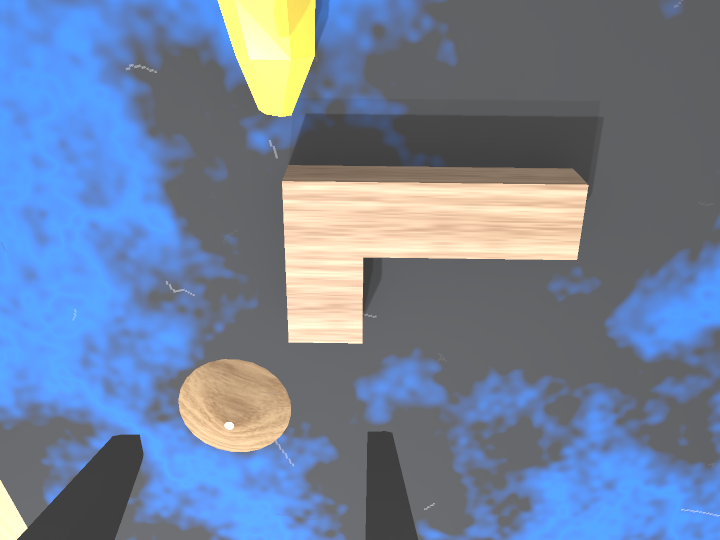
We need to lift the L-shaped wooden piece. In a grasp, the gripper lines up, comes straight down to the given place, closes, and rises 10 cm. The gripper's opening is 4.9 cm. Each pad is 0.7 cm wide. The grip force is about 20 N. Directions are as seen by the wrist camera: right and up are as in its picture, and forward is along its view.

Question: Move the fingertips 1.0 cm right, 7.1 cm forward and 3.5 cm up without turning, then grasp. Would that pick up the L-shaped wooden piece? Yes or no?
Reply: No

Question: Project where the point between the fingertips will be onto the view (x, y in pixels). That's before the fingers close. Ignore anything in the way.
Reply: (319, 276)

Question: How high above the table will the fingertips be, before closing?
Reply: 2.2 cm

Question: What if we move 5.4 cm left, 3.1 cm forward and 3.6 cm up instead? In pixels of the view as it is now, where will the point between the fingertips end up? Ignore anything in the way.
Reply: (67, 273)

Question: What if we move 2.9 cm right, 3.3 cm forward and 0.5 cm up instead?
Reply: (384, 393)
